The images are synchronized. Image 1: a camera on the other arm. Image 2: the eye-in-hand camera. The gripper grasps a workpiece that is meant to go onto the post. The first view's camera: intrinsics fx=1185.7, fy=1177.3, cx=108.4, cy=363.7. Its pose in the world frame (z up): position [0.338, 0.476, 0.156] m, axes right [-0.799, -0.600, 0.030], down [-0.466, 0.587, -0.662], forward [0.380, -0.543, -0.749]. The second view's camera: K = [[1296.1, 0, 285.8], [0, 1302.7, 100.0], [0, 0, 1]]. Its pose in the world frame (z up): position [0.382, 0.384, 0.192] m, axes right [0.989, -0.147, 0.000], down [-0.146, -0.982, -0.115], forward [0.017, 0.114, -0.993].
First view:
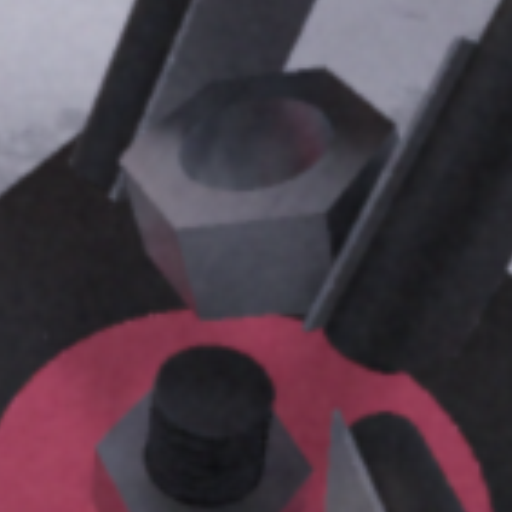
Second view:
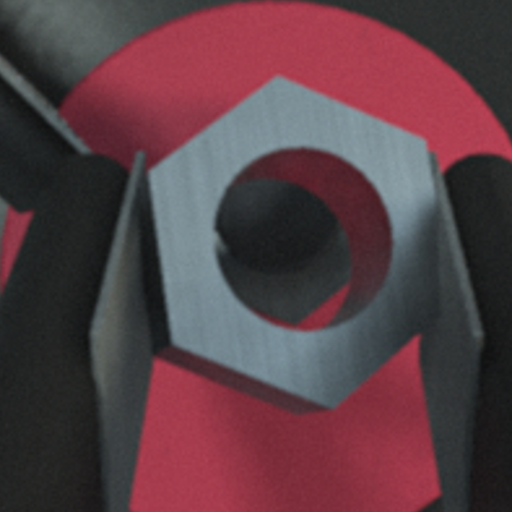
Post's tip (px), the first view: [214, 387]
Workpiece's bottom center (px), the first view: [272, 239]
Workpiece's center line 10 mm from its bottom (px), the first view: [259, 169]
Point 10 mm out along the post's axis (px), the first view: [222, 332]
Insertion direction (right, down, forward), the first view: [-0.03, 0.66, 0.75]
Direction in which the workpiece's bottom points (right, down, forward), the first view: [0.24, 0.68, 0.69]
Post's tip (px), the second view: [277, 203]
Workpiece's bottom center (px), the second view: [271, 260]
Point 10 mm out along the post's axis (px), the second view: [276, 200]
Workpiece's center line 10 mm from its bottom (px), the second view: [295, 244]
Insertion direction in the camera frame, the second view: [0.00, 0.12, 0.99]
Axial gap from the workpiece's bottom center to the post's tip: 21.4 mm
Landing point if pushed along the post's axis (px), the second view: [273, 259]
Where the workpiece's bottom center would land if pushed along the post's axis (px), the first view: [250, 363]
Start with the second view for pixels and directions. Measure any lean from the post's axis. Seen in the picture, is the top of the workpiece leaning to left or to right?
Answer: right
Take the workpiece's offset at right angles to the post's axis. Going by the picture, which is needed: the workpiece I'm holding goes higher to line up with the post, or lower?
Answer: higher
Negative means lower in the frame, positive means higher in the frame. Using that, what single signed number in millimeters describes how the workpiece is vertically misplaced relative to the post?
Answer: -6.3 mm
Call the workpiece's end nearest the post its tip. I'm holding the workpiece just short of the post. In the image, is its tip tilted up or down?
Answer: Down
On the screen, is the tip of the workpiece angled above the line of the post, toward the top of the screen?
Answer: No
